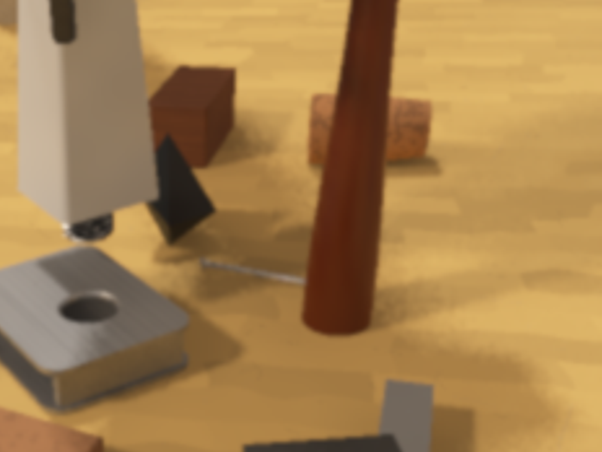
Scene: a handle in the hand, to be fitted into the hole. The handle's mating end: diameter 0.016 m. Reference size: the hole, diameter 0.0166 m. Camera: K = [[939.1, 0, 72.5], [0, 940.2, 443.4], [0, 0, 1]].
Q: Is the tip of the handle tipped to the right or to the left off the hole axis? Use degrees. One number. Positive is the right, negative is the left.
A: 0
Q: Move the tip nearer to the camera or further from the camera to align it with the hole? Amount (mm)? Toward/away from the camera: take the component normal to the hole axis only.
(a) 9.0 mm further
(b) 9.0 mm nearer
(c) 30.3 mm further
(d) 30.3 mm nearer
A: d
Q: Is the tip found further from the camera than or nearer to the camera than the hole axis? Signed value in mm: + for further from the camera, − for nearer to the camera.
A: +30.3
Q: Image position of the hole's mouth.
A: (89, 306)
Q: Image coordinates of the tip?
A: (88, 232)
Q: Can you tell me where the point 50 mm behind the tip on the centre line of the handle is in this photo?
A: (79, 61)
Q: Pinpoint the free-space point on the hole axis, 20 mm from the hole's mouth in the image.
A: (85, 242)
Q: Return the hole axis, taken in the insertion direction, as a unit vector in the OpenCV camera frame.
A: [0.07, 0.79, 0.62]
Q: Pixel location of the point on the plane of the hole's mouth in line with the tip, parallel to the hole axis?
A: (90, 257)
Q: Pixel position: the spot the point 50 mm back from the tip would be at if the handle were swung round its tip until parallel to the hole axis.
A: (78, 60)
